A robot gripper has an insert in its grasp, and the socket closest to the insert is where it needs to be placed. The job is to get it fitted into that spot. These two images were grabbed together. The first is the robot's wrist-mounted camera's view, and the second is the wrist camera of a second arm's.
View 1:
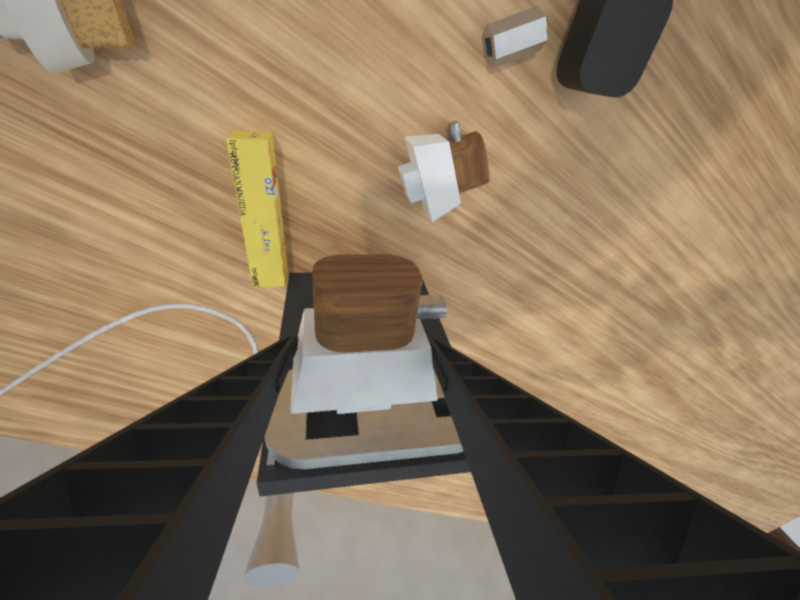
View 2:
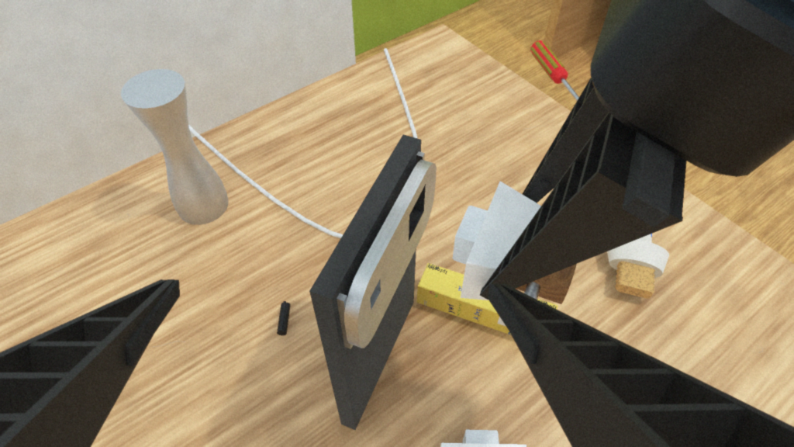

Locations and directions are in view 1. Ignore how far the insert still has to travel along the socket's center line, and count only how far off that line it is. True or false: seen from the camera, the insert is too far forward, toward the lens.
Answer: True

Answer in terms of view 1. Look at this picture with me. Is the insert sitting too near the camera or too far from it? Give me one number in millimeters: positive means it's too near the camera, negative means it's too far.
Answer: +10 mm

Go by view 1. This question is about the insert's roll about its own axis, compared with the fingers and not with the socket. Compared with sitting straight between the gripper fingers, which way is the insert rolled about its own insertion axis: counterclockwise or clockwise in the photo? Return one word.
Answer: counterclockwise

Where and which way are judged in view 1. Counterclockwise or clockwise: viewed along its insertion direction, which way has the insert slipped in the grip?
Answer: It has slipped counterclockwise in the grip.

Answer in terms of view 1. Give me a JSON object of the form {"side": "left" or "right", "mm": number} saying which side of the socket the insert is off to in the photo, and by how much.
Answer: {"side": "right", "mm": 12}

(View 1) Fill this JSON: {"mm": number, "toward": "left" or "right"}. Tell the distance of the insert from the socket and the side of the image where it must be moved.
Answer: {"mm": 12, "toward": "left"}

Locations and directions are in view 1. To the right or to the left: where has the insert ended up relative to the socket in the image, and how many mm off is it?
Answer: To the right, 12 mm
